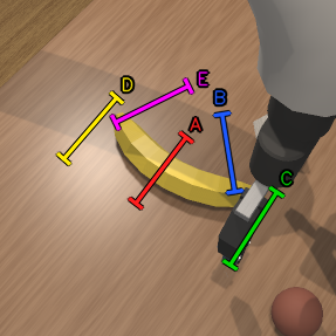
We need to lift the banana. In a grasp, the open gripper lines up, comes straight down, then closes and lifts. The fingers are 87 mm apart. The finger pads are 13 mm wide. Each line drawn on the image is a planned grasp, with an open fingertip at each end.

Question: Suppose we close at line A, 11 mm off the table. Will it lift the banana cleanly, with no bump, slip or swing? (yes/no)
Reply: yes
